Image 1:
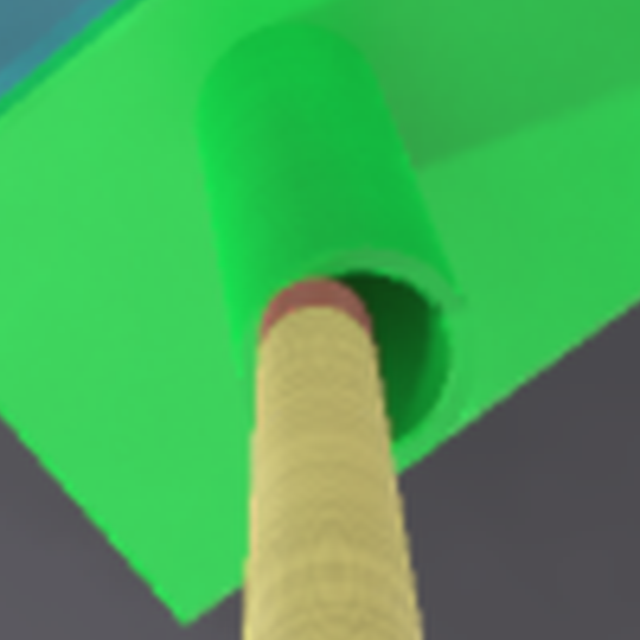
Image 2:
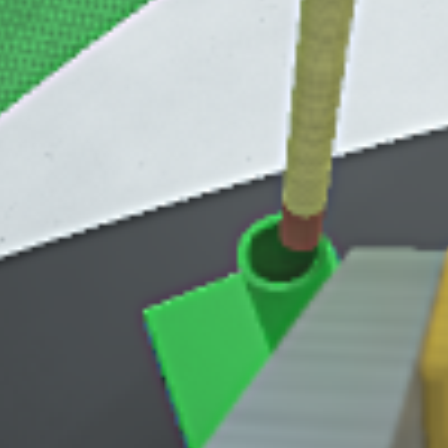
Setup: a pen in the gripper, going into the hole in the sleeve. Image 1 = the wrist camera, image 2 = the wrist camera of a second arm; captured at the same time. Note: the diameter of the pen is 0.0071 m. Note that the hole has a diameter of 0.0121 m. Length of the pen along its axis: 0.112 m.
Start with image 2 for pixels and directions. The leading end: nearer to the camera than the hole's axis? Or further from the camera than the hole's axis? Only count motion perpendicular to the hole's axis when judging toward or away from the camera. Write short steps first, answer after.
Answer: Image 2: leading end at (300,237), hole at (281,251)
Image 1: leading end at (314,332), hole at (358,366)
Let g be the gap along the axis, d the offset away from image 2's camera, and s the offset to the right in image 2
s ≈ 3.7 mm
In image 2 it looks 1.3 mm out along the axis: 0.55 g + 0.83 d - 0.02 s = 1.3
In image 1 it looks -2.1 mm across the axis (right is positive): -0.97 d - 0.24 s = -2.1
Solving: g = 0.6 mm, d = 1.2 mm
Answer: further

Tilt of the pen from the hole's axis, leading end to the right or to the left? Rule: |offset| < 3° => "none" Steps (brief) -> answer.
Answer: Leading end at (300,237)
50 mm back along its center line: (324,26)
If it were straight, that would be at (251,34)
The difference has a component of 72.8 px to the right
At about 7.54 px/mm, that's 72.8 / 7.54 = 9.7 mm
Its tail end leans asin(9.7 / 50) = 11° that way, so its leading end points to the left
Answer: left

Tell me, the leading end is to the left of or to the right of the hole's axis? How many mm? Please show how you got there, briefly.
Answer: Leading end at (300,237), hole at (281,251)
Gap along the axis ≈ 0.6 mm
Pushed straight in, it lands at (300,239)
Its miss has a component of 21.6 px to the right
Scale that way ≈ 5.84 px/mm
Offset = 21.6 / 5.84 = 3.7 mm
Answer: 3.7 mm right

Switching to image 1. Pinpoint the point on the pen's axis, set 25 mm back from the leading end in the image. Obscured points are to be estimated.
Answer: (319,416)

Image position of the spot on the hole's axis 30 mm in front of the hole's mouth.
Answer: (415,568)

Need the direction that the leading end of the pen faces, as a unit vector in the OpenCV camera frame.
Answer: [0.03, -0.41, 0.91]

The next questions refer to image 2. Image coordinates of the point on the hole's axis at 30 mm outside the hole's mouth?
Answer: (251,143)

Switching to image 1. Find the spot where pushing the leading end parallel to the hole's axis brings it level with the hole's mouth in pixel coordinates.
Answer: (313,328)

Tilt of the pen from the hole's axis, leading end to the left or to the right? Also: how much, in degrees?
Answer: 2° right

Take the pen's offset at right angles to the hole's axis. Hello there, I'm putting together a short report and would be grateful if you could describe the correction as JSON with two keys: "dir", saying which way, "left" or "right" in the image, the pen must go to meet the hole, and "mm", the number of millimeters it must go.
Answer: {"dir": "right", "mm": 2.1}

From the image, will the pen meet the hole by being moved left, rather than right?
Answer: No
